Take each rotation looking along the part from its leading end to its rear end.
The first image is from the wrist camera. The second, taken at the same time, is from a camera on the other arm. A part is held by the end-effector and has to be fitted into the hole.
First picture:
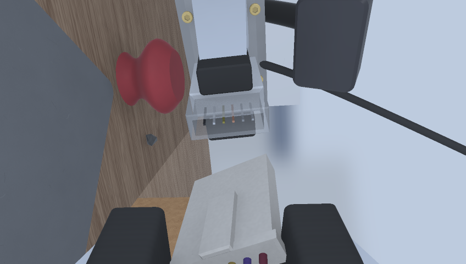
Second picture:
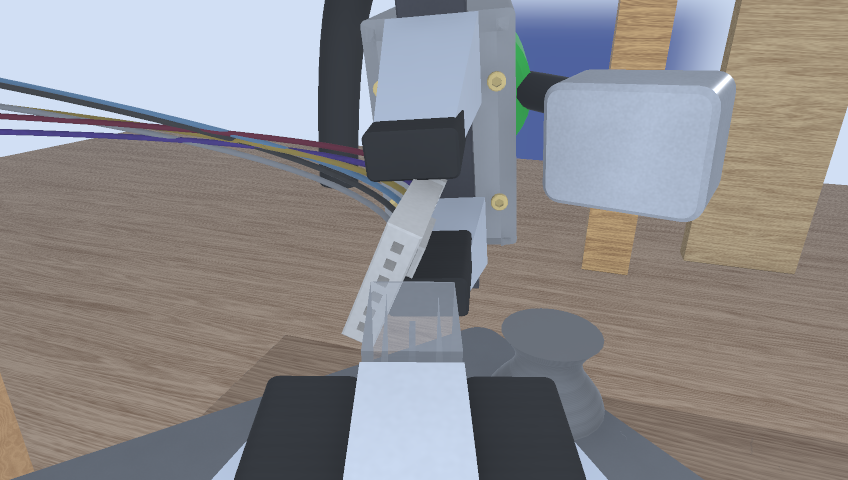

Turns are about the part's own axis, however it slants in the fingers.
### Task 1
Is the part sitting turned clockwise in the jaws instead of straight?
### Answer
Yes
